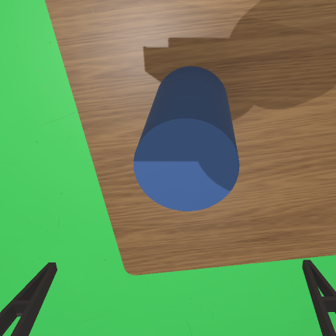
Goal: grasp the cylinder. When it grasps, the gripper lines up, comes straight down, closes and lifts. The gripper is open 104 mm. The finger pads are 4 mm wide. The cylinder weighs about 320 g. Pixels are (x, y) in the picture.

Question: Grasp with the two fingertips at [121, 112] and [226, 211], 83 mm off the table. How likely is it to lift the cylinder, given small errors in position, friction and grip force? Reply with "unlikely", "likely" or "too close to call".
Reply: too close to call
